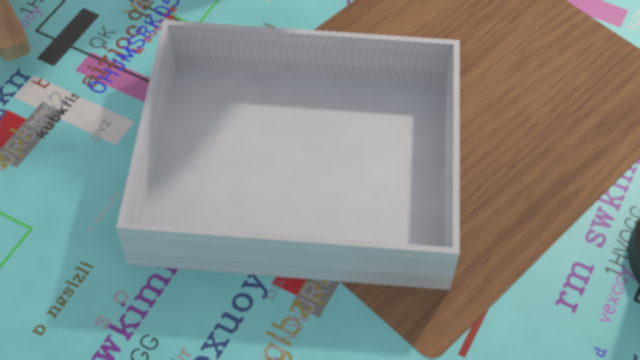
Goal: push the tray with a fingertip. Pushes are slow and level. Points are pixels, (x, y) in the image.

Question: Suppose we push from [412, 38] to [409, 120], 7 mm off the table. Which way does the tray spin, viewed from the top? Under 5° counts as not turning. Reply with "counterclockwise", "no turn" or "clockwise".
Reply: clockwise
